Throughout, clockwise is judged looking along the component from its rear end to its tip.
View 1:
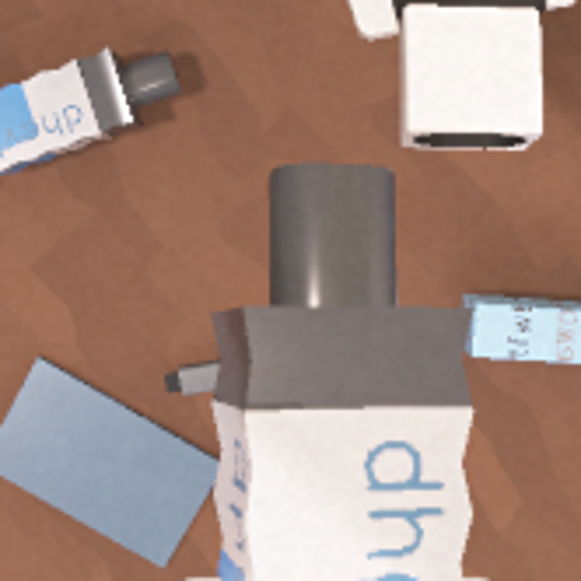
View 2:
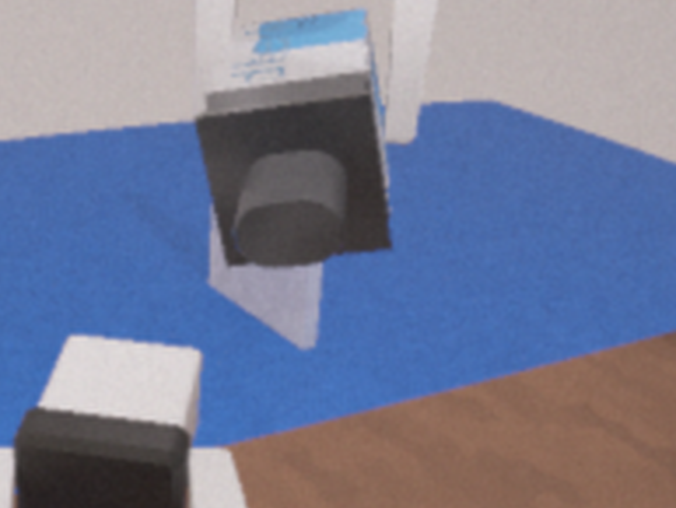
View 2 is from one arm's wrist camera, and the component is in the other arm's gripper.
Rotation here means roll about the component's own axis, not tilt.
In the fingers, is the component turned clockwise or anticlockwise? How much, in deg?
14° clockwise
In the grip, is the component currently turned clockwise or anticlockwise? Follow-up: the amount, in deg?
14° clockwise
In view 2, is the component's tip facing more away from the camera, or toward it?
Toward
